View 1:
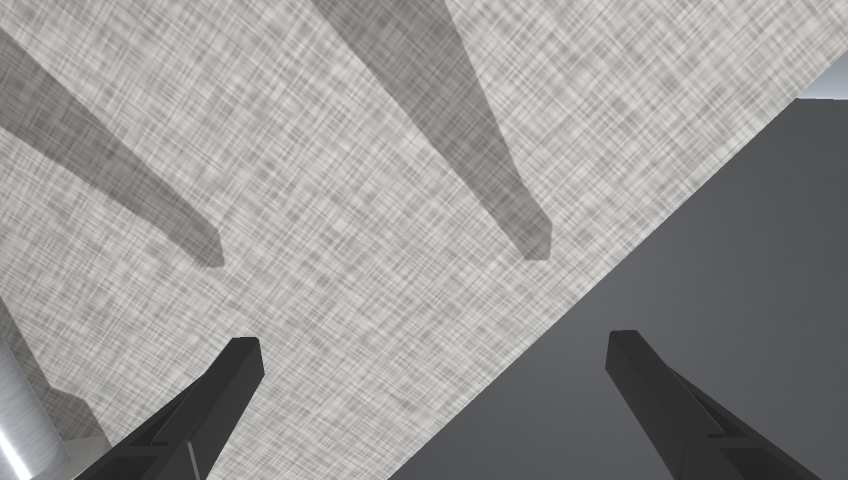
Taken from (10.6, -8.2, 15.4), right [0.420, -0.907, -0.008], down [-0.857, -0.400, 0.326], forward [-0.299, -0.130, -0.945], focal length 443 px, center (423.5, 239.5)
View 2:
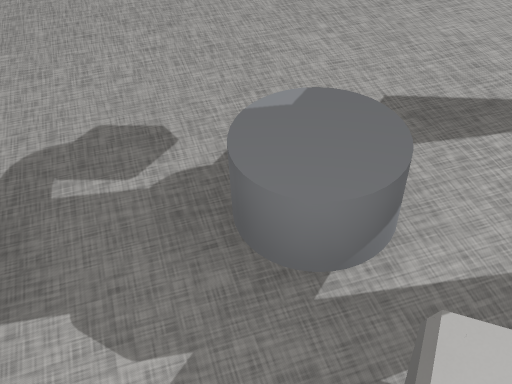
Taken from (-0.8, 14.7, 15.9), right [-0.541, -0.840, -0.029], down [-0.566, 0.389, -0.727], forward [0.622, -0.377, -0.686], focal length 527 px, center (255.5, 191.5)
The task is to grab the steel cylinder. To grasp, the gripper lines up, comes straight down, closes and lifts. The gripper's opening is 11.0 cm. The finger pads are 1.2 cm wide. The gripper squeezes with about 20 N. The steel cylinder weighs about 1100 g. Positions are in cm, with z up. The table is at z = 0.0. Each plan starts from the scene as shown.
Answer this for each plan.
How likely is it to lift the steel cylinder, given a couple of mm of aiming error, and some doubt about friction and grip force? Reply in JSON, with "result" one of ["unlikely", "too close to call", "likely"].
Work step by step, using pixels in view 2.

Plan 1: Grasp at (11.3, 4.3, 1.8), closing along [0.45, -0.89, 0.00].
Open fingertips: (248, 270) and (370, 106)
Their height above the table: 1.8 cm
Way in: clear.
The fingers overlap it by 1.9 cm from their tips.
Width at the pads: 6.9 cm
Once gripped, the pads press on it head-on.
Weight: about 1100 g
Center of mass: (316, 174), 0.2 cm horizontally from the middle of where it's gripped
The pads can hold that.
Answer: {"result": "likely"}

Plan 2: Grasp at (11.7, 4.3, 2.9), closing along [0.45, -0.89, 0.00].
Open fingertips: (243, 242) and (369, 83)
Their height above the table: 2.9 cm
Way in: clear.
The fingers overlap it by 0.8 cm from their tips.
Width at the pads: 6.9 cm
Once gripped, the pads press on it head-on.
Weight: about 1100 g
Center of mass: (316, 174), 0.2 cm horizontally from the middle of where it's gripped
The pads can hold that.
Answer: {"result": "likely"}

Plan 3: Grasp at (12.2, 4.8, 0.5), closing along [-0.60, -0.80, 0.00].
Open fingertips: (170, 188) and (429, 196)
Their height above the table: 0.5 cm
Way in: clear.
The fingers overlap it by 3.2 cm from their tips.
Width at the pads: 6.9 cm
Once gripped, the pads press on it head-on.
Weight: about 1100 g
Center of mass: (316, 174), 0.4 cm horizontally from the middle of where it's gripped
The pads can hold that.
Answer: {"result": "likely"}

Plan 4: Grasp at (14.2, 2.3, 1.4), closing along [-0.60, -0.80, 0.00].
Open fingertips: (197, 128) and (440, 134)
Their height above the table: 1.4 cm
Way in: clear.
The fingers overlap it by 2.3 cm from their tips.
They meet a corner or a slope.
That's too steep for friction to hold.
Answer: {"result": "unlikely"}

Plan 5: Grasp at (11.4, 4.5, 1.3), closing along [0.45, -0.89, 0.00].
Open fingertips: (244, 280) and (366, 115)
Their height above the table: 1.3 cm
Way in: clear.
The fingers overlap it by 2.4 cm from their tips.
Width at the pads: 6.8 cm
Once gripped, the pads press on it head-on.
Weight: about 1100 g
Center of mass: (316, 174), 0.1 cm horizontally from the middle of where it's gripped
The pads can hold that.
Answer: {"result": "likely"}

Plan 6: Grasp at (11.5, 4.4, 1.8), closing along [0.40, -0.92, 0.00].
Open fingertips: (237, 264) and (373, 107)
Their height above the table: 1.8 cm
Way in: clear.
The fingers overlap it by 1.9 cm from their tips.
Width at the pads: 6.9 cm
Once gripped, the pads press on it head-on.
Weight: about 1100 g
Center of mass: (316, 174), 0.1 cm horizontally from the middle of where it's gripped
The pads can hold that.
Answer: {"result": "likely"}
